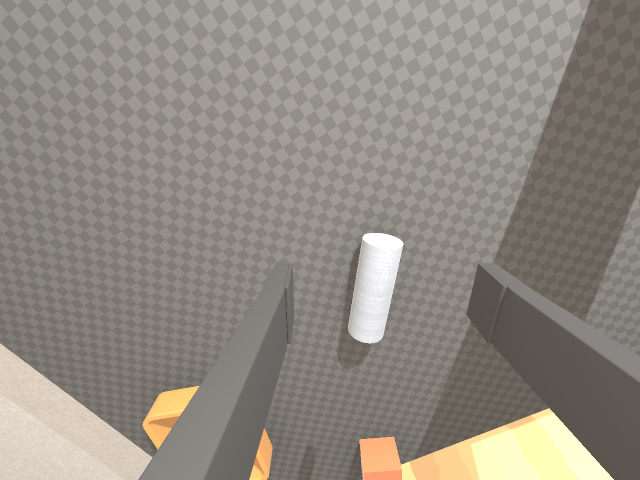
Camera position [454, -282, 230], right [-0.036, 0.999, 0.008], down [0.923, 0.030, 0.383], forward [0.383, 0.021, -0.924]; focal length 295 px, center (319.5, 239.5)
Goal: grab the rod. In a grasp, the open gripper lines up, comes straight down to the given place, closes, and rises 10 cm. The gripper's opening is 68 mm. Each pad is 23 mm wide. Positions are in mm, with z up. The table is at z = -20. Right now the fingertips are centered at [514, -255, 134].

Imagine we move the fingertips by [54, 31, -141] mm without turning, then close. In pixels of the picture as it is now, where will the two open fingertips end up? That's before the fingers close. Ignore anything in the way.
[339, 257] and [415, 257]

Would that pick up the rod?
Yes.

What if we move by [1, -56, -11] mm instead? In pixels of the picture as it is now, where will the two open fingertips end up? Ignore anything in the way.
[160, 275] and [325, 274]

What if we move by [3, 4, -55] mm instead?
[308, 242] and [430, 242]
